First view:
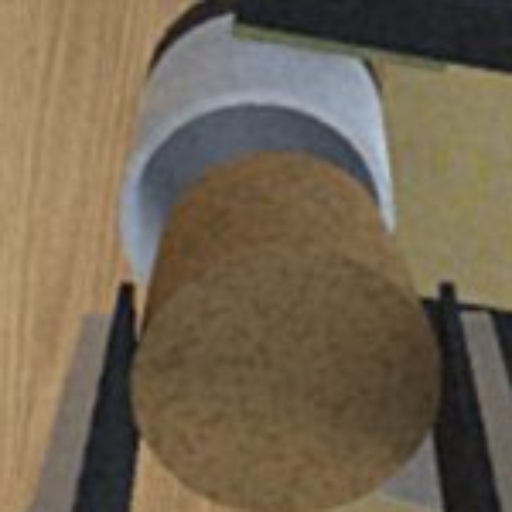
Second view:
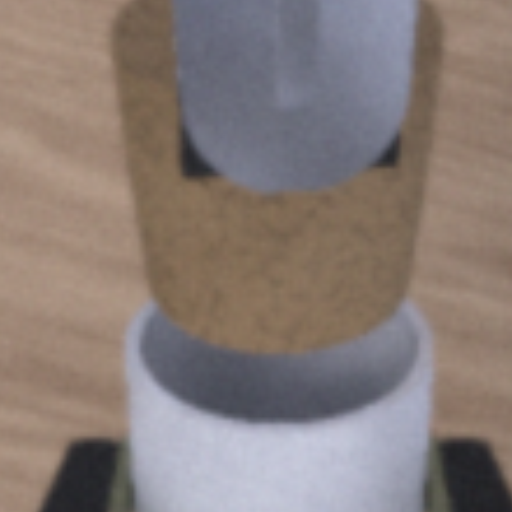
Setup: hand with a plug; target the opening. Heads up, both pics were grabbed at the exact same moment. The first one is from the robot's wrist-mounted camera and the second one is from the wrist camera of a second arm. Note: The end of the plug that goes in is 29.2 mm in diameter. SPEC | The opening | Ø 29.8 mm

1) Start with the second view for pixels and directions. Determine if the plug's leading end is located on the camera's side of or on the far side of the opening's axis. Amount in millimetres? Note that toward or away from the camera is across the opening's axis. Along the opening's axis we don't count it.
camera's side, 2.2 mm
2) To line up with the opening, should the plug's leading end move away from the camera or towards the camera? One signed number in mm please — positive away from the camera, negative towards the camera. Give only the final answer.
+2.2
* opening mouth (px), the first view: (256, 219)
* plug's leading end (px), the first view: (274, 257)
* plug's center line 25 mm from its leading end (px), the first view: (286, 373)
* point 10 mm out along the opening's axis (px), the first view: (255, 257)
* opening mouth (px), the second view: (279, 340)
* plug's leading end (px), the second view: (278, 274)
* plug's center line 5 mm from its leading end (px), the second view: (278, 233)
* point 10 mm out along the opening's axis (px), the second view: (279, 259)
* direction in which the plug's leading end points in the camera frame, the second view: [0.01, 0.85, 0.52]
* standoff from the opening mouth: 9.5 mm
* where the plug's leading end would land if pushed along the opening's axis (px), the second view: (278, 351)
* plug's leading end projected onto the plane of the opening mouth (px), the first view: (274, 221)
